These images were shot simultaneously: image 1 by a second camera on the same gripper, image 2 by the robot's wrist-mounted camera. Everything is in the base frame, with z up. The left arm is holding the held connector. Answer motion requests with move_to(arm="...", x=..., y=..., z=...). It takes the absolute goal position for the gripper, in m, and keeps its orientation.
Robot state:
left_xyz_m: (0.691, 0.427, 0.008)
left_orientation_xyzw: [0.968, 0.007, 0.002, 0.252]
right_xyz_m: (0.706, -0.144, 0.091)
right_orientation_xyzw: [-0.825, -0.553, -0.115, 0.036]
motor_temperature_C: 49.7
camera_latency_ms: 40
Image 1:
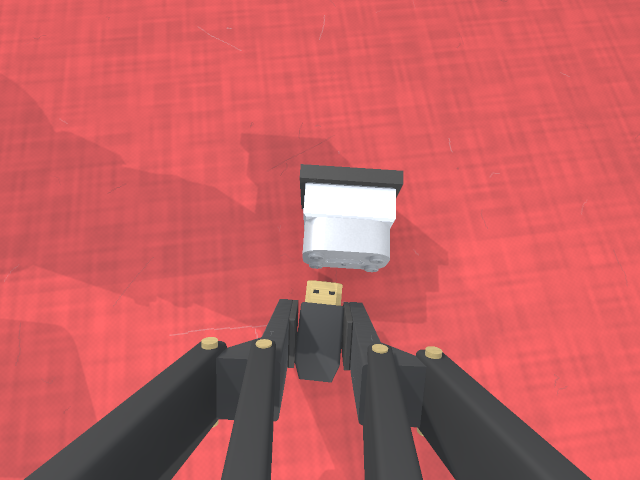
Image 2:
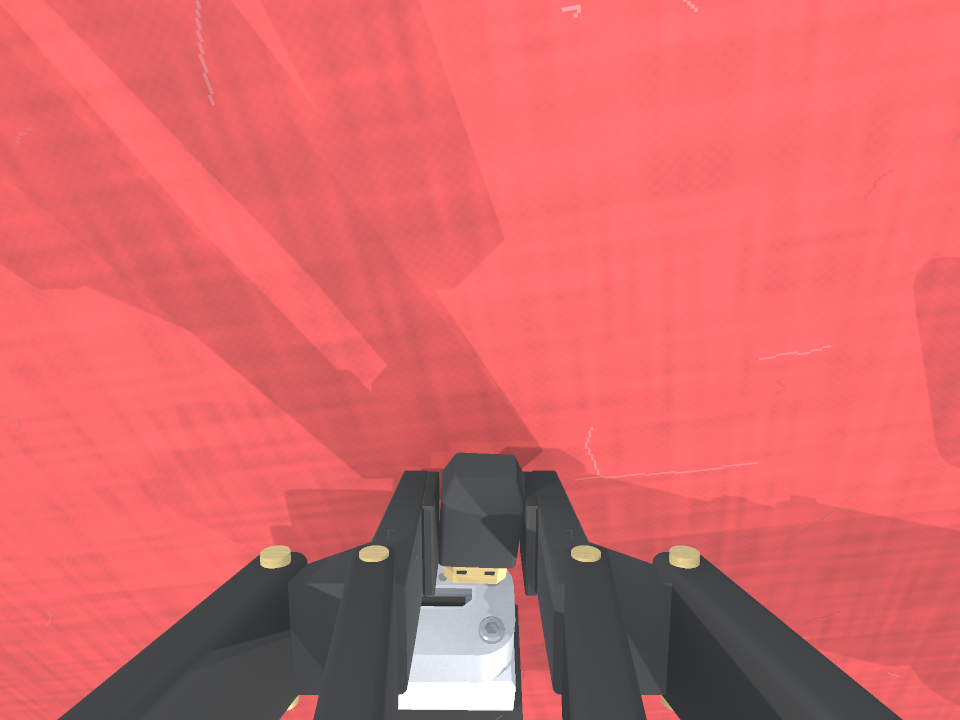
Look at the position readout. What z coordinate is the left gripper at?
0.008
